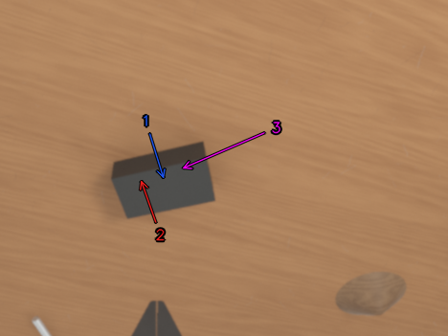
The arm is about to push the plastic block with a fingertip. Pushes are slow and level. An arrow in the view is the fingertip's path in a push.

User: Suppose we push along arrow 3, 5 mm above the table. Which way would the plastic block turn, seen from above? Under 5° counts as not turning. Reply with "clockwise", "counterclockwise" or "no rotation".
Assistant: no rotation

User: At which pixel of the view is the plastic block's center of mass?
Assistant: (164, 181)

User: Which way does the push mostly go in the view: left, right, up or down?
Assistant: left
